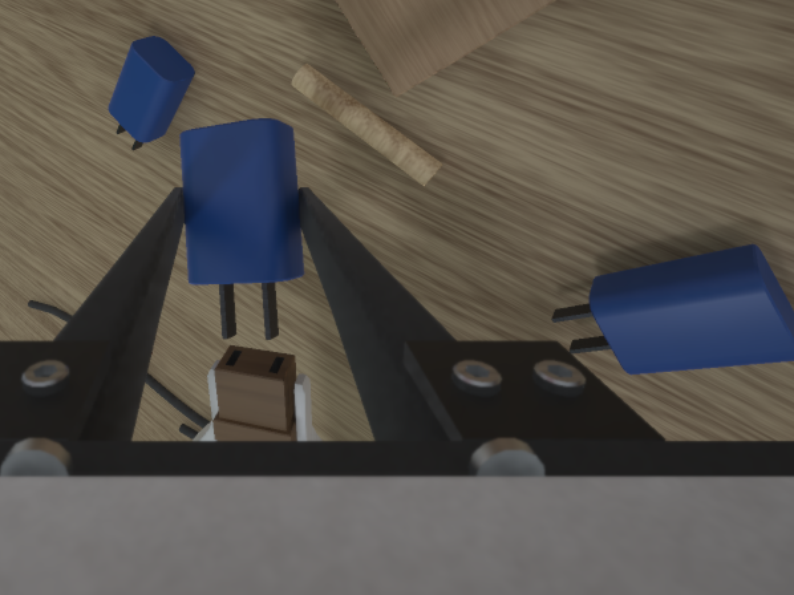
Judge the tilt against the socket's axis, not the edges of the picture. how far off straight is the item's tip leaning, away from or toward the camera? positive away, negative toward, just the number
-24°

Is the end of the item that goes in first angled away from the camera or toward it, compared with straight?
toward

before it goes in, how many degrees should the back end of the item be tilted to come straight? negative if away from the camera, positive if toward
+24°

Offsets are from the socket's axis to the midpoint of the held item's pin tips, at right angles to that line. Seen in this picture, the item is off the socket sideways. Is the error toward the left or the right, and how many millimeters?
Toward the left, 0.7 mm

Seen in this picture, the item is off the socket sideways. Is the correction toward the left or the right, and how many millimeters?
Toward the right, 0.7 mm

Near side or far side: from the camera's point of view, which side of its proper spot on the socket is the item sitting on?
Near side

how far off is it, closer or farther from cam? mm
closer, 1.6 mm

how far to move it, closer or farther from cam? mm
farther, 1.6 mm
